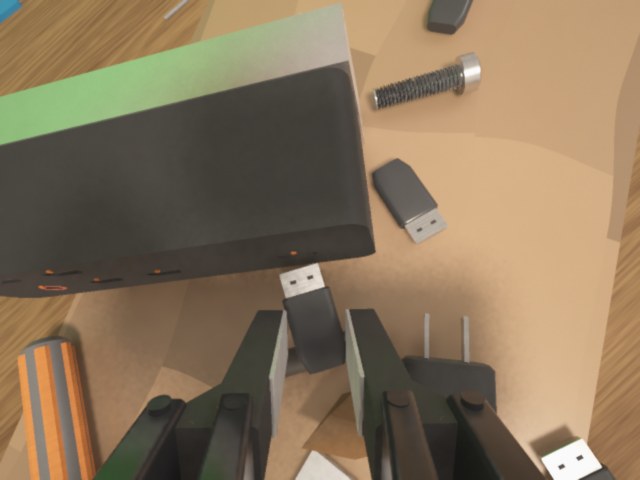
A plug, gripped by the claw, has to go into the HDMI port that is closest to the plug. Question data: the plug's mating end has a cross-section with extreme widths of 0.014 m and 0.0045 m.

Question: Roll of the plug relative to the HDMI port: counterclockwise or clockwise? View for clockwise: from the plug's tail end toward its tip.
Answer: Clockwise

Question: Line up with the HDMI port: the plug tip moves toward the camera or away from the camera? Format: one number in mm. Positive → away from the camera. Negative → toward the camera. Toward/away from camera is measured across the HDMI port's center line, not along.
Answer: 3.6

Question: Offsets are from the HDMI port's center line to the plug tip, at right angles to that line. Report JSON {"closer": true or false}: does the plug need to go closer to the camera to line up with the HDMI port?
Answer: {"closer": false}

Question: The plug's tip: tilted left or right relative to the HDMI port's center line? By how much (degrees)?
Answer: Left, 13°

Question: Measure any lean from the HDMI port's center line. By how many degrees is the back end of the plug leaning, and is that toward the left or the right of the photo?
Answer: 13°, toward the right.

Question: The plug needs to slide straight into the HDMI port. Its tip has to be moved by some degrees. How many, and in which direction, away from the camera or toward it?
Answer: 11 degrees, away from the camera.

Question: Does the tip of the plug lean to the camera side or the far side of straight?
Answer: It leans to the camera side, by 11°.
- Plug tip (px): (298, 268)
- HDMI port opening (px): (298, 255)
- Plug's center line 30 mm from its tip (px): (322, 350)
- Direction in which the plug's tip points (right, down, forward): [-0.28, -0.96, 0.07]
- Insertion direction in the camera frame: [-0.08, -0.96, 0.27]
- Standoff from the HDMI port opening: 5.5 mm
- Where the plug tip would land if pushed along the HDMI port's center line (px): (297, 253)
